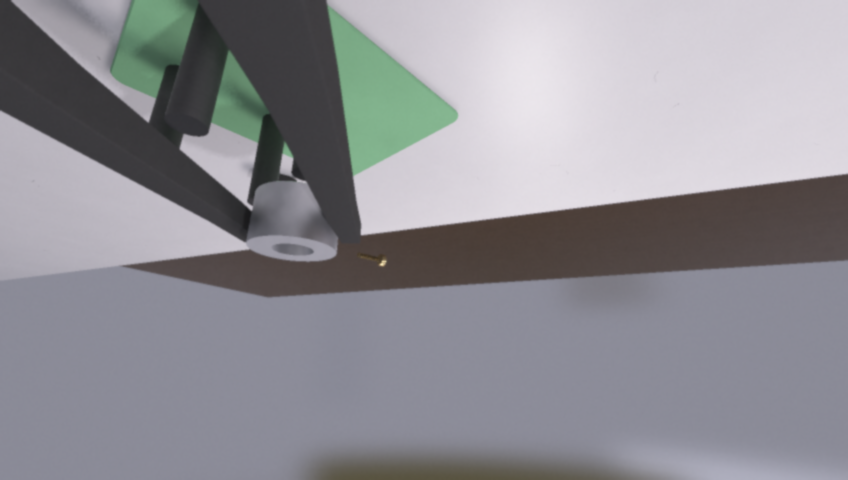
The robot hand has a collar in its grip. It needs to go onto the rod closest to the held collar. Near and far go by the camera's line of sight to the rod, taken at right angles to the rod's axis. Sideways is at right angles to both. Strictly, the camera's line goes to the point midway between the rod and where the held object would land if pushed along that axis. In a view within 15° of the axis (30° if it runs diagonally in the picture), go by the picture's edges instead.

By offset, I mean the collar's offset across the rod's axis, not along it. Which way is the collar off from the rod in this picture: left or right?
left
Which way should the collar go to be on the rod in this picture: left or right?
right
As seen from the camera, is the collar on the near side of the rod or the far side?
far
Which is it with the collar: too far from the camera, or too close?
Too far from the camera, 2.1 mm.
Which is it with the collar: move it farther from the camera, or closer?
Move it closer to the camera, 2.1 mm.
